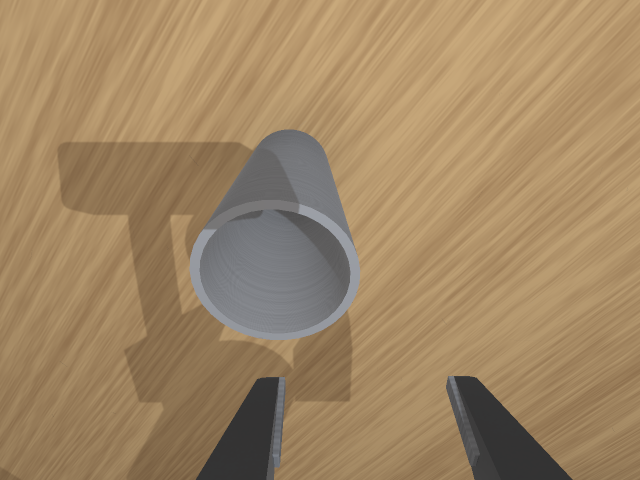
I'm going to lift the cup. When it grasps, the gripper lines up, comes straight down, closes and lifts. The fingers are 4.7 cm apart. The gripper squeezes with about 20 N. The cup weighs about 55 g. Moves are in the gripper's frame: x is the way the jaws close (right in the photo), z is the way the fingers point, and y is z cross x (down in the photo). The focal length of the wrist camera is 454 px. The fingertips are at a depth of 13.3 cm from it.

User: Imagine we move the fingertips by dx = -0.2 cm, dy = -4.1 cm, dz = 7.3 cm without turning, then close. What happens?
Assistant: A finger hits the cup on the way in.
